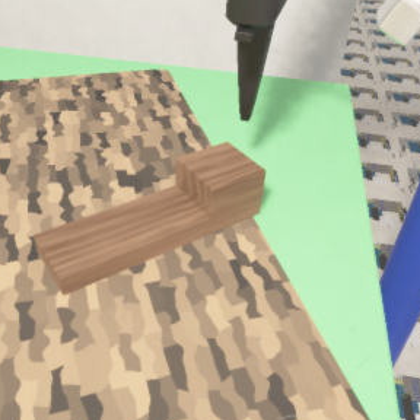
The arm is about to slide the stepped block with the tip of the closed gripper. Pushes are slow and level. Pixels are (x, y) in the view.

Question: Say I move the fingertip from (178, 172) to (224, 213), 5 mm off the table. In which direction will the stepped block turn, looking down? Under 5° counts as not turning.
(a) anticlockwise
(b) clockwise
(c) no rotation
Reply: b
